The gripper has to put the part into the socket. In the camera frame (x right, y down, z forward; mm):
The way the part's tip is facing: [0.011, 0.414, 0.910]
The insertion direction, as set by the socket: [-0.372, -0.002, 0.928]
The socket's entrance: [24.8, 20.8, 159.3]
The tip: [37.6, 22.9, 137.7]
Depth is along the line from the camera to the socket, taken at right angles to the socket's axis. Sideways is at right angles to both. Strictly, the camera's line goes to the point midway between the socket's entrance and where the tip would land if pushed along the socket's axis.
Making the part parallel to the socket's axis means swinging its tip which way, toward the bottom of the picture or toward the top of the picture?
Up

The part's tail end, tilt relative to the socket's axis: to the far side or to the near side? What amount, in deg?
Near side, 28°

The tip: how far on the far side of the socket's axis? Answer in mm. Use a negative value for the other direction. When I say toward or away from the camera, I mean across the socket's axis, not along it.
4.2

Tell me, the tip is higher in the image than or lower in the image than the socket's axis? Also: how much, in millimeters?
Lower, 1.0 mm
